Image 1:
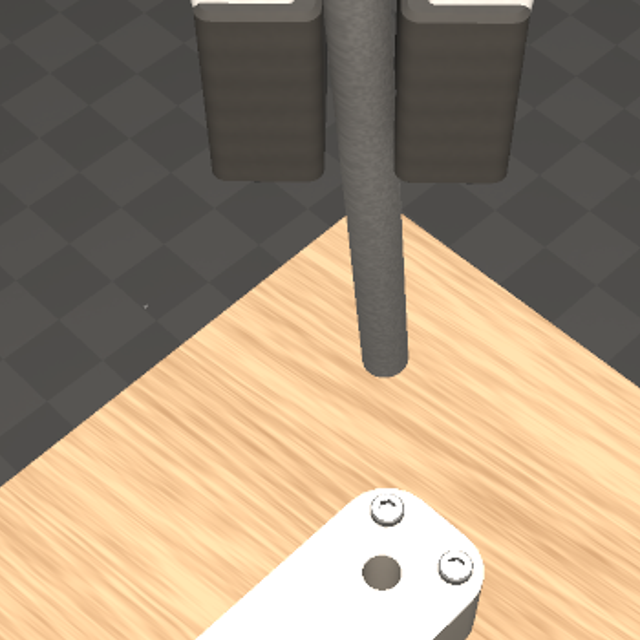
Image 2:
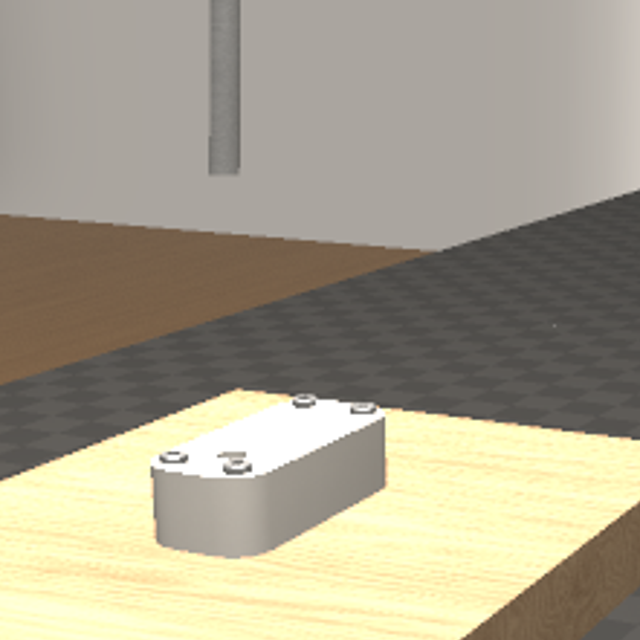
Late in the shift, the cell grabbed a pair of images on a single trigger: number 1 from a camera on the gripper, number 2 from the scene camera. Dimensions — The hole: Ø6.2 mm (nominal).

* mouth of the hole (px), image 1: [381, 572]
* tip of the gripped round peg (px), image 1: [385, 357]
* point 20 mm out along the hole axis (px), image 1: [385, 509]
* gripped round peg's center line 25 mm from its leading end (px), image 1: [374, 226]
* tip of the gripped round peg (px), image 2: [224, 175]
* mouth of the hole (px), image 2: [232, 455]
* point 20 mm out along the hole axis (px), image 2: [227, 354]
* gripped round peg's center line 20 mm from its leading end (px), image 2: [225, 62]
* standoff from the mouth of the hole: 53.9 mm
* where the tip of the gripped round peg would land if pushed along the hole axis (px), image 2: [238, 456]
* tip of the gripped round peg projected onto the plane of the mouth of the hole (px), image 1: [375, 563]

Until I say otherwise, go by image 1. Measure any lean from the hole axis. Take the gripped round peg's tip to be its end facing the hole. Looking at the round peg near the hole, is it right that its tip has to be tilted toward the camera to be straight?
Yes

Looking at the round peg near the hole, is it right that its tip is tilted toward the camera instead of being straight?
No

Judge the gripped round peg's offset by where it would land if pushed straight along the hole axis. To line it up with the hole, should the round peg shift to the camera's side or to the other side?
the camera's side

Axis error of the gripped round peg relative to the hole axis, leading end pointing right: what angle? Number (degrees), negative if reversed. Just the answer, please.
4

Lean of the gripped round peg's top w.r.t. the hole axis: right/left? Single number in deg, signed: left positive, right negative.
4
